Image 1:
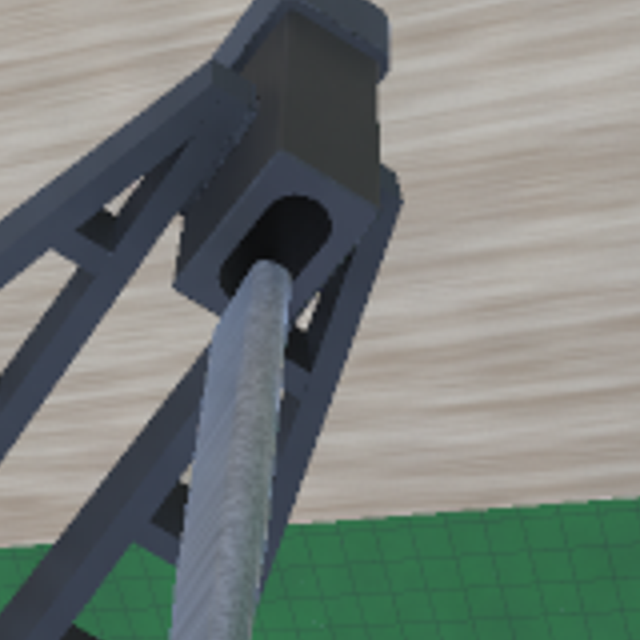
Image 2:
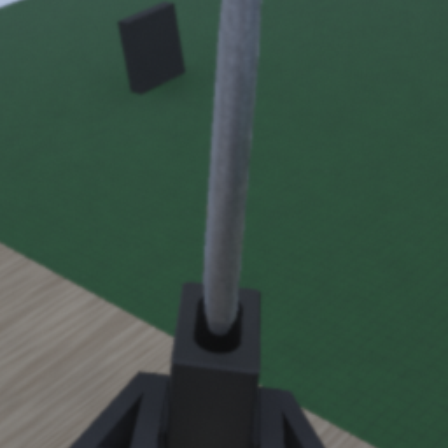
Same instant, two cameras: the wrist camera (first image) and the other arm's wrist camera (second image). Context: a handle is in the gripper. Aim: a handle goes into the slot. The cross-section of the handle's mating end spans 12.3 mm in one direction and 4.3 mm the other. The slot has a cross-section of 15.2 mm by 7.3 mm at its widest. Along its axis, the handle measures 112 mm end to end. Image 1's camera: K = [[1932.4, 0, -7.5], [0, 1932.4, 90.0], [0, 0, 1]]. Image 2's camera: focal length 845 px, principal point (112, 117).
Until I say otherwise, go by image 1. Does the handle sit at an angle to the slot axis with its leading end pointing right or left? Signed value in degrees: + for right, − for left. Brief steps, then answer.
Leading end at (253, 287)
50 mm back along its center line: (213, 620)
If it were straight, that would be at (225, 613)
The difference has a component of 11.9 px left
At about 12.41 px/mm, that's 11.9 / 12.41 = 1.0 mm
Its back end leans asin(1.0 / 50) = 1° that way, so its leading end points right
Final answer: 1
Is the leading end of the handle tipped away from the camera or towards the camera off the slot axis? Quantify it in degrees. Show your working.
Leading end at (253, 287)
50 mm back along its center line: (213, 620)
If it were straight, that would be at (225, 613)
The difference has a component of 8.2 px away from the camera
At about 9.52 px/mm, that's 8.2 / 9.52 = 0.9 mm
Its back end leans asin(0.9 / 50) = 1° that way, so its leading end points towards the camera
Final answer: Towards, 1 degree
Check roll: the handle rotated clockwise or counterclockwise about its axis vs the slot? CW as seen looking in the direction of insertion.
Counterclockwise
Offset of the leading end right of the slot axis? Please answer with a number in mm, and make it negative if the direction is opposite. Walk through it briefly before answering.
Leading end at (253, 287), slot at (274, 252)
Gap along the axis ≈ 3.0 mm
Pushed straight in, it lands at (255, 272)
Its miss has a component of 17.8 px left
Scale that way ≈ 9.62 px/mm
Offset = 17.8 / 9.62 = 1.9 mm
Final answer: -1.9
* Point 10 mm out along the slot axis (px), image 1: (271, 303)
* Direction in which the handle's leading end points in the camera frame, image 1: [0.18, -0.45, 0.87]
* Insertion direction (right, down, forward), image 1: [0.17, -0.44, 0.88]
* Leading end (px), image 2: (217, 318)
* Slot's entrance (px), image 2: (218, 322)
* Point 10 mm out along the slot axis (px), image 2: (223, 267)
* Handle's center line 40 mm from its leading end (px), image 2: (236, 67)
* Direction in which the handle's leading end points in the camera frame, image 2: [-0.01, 0.91, 0.41]
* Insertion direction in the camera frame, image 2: [-0.02, 0.92, 0.39]
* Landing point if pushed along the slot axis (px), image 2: (216, 335)
